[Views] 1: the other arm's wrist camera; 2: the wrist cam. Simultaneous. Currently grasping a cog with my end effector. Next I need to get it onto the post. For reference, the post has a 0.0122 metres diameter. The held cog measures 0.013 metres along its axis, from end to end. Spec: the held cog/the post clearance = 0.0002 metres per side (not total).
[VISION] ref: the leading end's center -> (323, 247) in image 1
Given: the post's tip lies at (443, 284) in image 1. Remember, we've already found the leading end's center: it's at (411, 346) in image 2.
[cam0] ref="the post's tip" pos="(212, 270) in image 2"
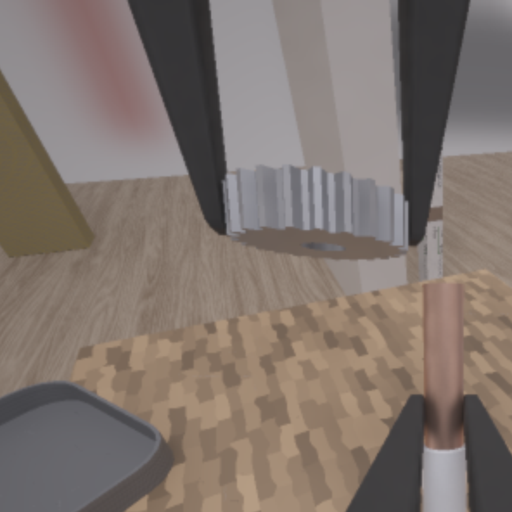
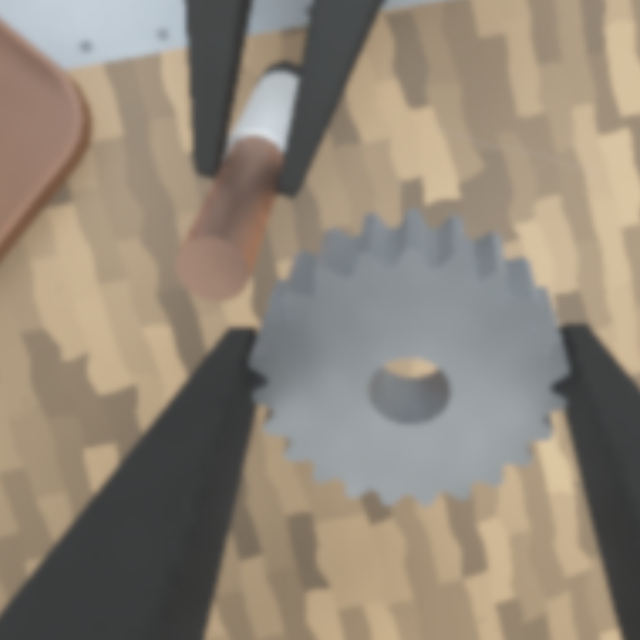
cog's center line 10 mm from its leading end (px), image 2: (410, 381)
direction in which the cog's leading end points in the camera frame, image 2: [-0.01, -0.57, 0.82]
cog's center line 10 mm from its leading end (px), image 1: (322, 209)
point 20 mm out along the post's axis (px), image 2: (185, 335)
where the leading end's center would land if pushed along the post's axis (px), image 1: (326, 284)
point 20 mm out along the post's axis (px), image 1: (442, 211)
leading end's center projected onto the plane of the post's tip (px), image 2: (410, 313)
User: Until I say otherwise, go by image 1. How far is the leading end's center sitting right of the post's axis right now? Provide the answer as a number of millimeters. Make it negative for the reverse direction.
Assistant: -34
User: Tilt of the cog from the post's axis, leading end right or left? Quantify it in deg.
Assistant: left, 2°
